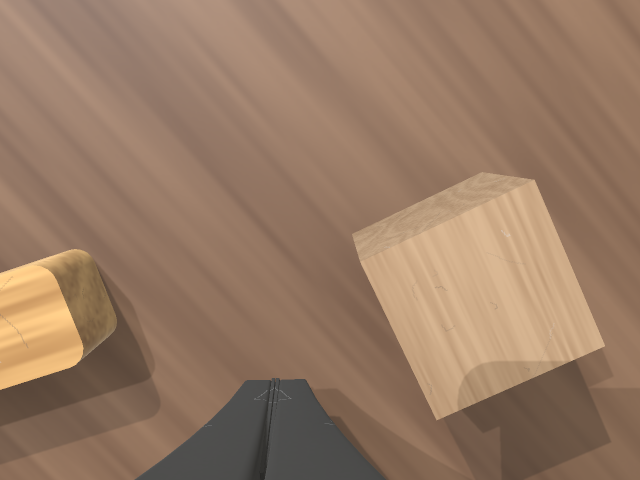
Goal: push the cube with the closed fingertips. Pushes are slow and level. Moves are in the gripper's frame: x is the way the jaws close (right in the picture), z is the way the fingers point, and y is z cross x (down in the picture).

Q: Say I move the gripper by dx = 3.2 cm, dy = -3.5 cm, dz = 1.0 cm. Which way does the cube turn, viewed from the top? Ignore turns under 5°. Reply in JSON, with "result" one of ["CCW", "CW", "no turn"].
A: {"result": "CW"}
